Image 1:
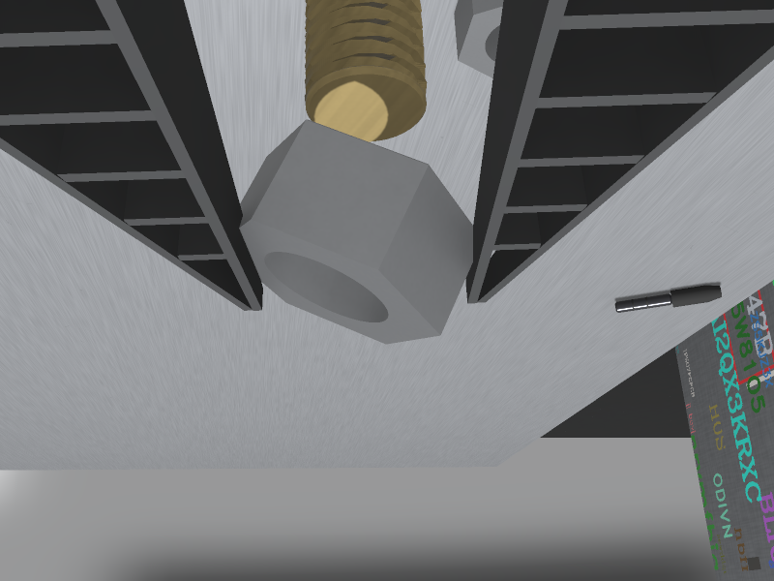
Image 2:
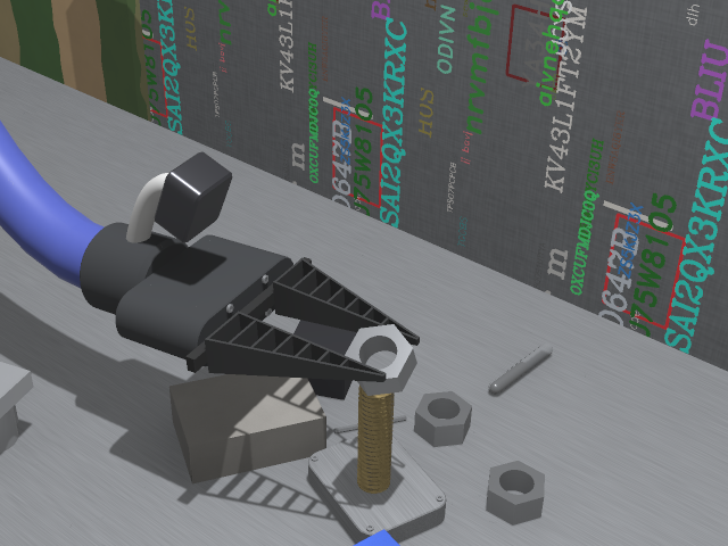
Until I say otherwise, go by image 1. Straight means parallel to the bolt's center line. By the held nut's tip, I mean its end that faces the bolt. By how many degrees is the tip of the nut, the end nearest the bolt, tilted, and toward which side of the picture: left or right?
26° to the right
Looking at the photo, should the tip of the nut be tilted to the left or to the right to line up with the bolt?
To the left.
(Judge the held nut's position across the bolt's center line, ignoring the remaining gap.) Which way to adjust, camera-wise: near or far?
Near.
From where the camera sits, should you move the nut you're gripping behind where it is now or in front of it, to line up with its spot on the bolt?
In front
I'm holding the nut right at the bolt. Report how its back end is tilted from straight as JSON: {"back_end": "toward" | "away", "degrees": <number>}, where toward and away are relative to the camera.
{"back_end": "away", "degrees": 2}
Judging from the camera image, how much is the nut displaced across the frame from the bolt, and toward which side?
0.6 mm toward the right
